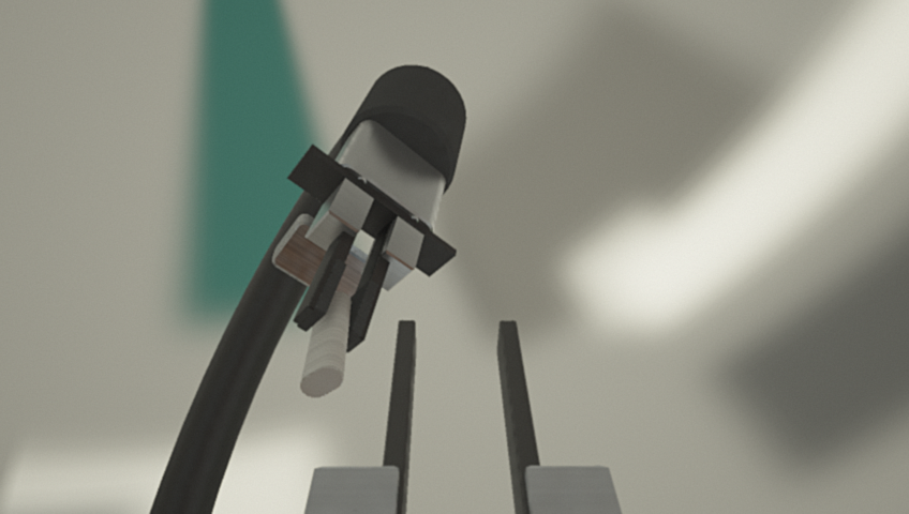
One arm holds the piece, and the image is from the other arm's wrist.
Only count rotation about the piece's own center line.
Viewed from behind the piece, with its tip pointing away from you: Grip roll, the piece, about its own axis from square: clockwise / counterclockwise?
Counterclockwise
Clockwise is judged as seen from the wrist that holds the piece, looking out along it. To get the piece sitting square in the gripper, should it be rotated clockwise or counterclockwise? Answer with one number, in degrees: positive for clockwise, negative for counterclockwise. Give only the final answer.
19.8
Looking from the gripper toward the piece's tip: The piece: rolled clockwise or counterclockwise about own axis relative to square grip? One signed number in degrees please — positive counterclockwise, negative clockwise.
19.8
